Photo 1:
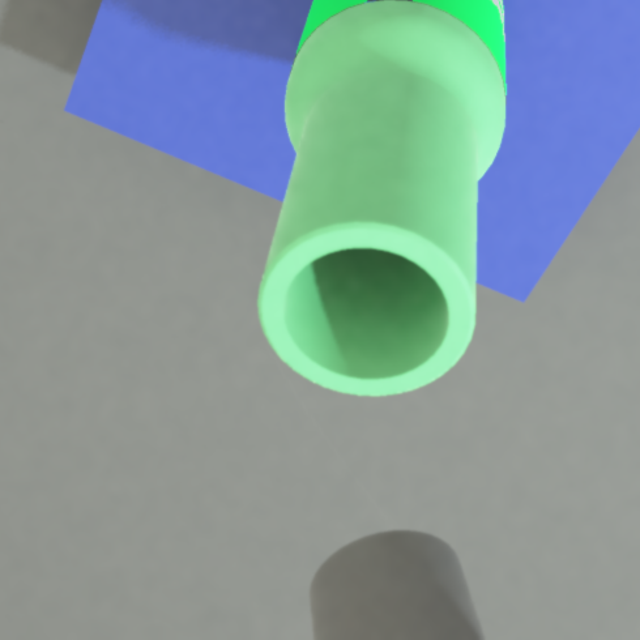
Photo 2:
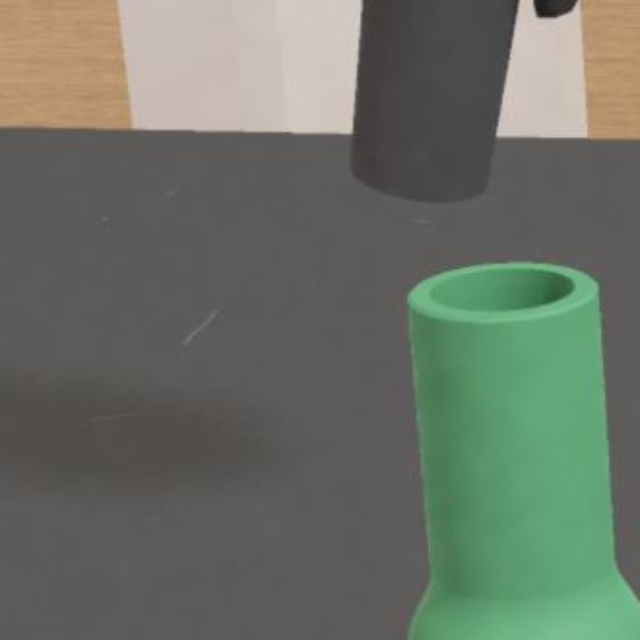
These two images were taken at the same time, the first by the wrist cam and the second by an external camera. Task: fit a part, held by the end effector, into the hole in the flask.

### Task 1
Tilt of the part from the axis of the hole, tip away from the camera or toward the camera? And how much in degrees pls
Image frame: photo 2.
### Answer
8 degrees away
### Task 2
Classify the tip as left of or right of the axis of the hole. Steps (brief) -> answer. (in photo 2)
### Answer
Tip at (419, 173), hole at (502, 289)
Gap along the axis ≈ 17.0 mm
Pushed straight in, it lands at (433, 338)
Its miss has a component of 73.1 px left
Scale that way ≈ 9.76 px/mm
Offset = 73.1 / 9.76 = 7.5 mm
Final answer: left
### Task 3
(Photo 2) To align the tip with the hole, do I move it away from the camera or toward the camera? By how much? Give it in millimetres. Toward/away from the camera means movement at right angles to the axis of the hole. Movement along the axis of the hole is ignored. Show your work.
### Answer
Photo 2: tip at (419, 173), hole at (502, 289)
Photo 1: tip at (386, 584), hole at (366, 316)
Let g be the gap along the axis, d the offset away from photo 2's camera, and s the offset to the right in photo 2
s ≈ -7.5 mm
In photo 2 it looks 11.8 mm out along the axis: 0.96 g + 0.29 d = 11.8
In photo 1 it looks 23.3 mm out along the axis: 0.61 g - 0.58 d - 0.54 s = 23.3
Solving: g = 16.9 mm, d = -15.4 mm
Final answer: 15.4 mm away
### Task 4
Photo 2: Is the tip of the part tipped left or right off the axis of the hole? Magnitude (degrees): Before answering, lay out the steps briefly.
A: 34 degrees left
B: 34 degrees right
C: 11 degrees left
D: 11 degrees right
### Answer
Tip at (419, 173)
10 mm back along its center line: (431, 78)
If it were straight, that would be at (410, 73)
The difference has a component of 19.8 px right
At about 10.41 px/mm, that's 19.8 / 10.41 = 1.9 mm
Its back end leans asin(1.9 / 10) = 11° that way, so its tip points left
Final answer: C
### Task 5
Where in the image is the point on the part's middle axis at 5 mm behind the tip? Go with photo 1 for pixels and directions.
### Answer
(396, 630)
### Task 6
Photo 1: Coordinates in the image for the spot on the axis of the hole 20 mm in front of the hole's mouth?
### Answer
(344, 470)
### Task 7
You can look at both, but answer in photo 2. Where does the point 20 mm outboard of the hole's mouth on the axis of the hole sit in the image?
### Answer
(488, 103)
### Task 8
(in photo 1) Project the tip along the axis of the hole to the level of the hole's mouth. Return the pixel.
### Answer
(398, 449)
